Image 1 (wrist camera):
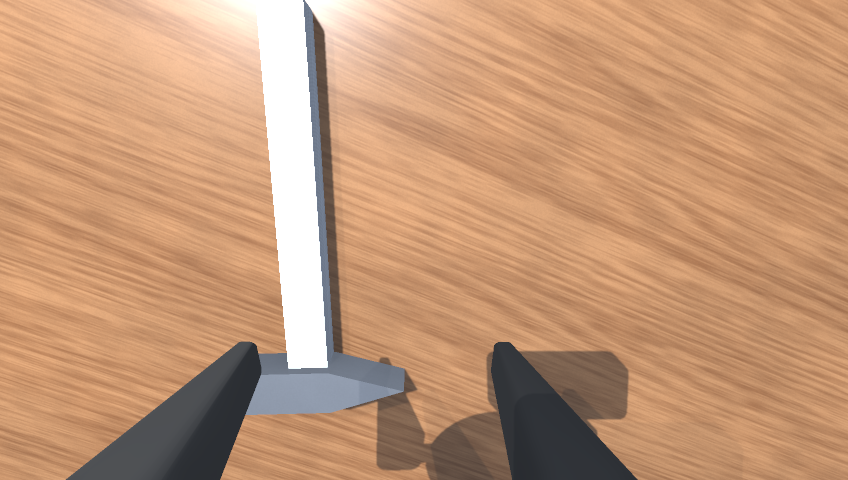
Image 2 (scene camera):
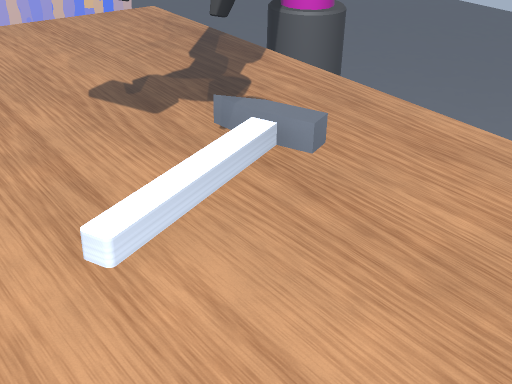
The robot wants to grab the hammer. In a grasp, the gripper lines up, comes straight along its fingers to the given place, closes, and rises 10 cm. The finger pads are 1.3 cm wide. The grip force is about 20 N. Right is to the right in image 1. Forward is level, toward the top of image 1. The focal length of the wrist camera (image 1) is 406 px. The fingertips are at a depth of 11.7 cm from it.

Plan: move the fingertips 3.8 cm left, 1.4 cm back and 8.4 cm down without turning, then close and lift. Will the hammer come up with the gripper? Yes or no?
Yes

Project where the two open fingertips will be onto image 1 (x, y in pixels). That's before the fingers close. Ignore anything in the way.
[246, 299] and [383, 300]
